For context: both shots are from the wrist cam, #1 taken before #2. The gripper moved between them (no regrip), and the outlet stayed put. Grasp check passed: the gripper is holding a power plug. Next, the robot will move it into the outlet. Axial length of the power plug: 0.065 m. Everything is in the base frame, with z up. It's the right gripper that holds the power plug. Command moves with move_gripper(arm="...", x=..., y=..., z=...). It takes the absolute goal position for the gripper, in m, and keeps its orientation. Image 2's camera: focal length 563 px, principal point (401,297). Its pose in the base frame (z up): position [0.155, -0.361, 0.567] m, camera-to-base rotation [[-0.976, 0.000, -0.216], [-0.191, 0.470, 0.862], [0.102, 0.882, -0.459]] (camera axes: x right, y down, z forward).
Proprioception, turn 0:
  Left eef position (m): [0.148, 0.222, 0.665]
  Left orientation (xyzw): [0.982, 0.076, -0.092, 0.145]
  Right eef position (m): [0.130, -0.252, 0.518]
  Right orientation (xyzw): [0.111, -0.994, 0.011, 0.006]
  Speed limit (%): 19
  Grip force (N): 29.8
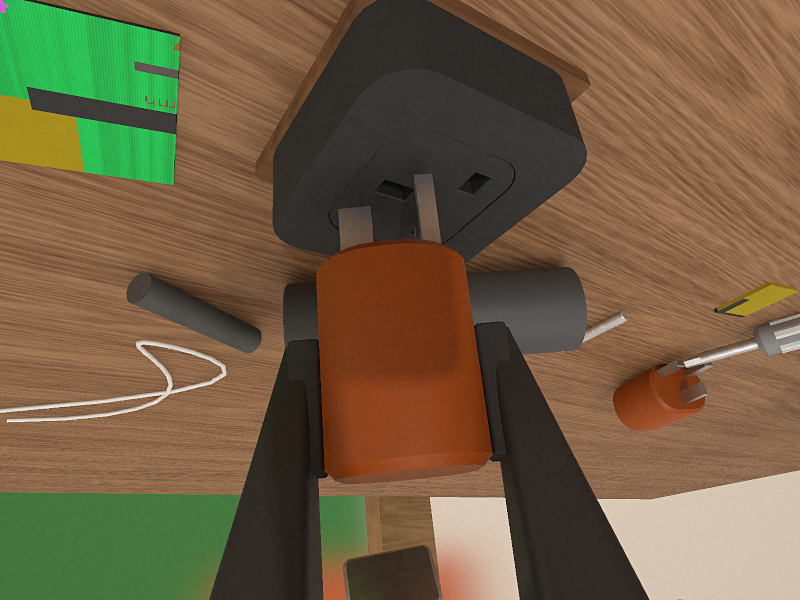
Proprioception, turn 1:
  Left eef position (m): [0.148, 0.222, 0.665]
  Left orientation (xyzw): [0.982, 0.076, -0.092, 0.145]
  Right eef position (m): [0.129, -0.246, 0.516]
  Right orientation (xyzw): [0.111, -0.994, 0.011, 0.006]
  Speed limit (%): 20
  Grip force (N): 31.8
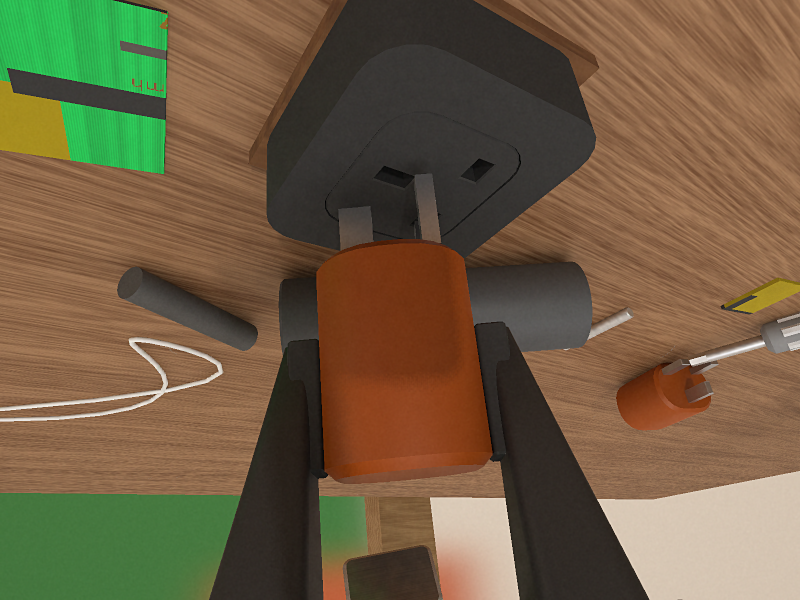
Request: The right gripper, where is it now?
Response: [0.129, -0.246, 0.516]
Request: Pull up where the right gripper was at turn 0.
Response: [0.130, -0.252, 0.518]
